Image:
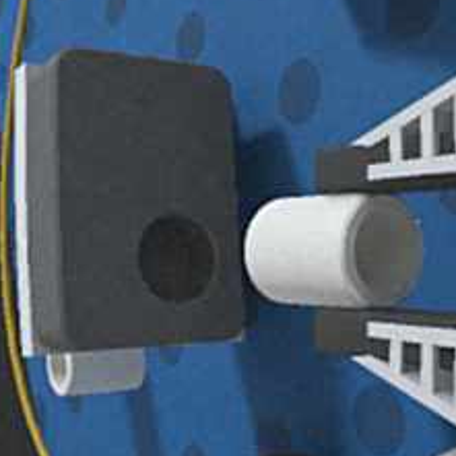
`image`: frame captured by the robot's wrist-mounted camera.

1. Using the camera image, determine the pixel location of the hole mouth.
(179, 258)
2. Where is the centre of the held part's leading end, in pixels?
(287, 250)
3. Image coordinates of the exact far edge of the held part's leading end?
(326, 243)
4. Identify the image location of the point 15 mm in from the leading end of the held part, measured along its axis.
(335, 250)
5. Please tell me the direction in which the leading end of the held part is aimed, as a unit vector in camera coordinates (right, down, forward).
[-0.66, 0.00, 0.75]
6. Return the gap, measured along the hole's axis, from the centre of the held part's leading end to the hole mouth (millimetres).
44
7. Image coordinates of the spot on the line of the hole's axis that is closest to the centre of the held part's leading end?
(286, 236)
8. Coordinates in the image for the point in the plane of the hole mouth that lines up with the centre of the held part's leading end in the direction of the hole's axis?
(180, 270)
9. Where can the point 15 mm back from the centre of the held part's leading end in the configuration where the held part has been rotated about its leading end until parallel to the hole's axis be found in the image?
(335, 242)
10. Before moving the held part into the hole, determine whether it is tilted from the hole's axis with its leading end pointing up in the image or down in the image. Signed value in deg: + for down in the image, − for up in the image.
-6.4
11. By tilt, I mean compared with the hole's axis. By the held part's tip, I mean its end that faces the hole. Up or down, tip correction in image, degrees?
Down 6.4°
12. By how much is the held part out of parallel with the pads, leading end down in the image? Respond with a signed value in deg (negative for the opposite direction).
0.0
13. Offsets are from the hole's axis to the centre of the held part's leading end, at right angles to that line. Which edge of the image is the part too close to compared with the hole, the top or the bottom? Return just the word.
bottom
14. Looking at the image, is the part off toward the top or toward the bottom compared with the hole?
It's off toward the bottom of the image.
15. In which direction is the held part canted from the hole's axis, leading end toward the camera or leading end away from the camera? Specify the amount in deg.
1.2° away
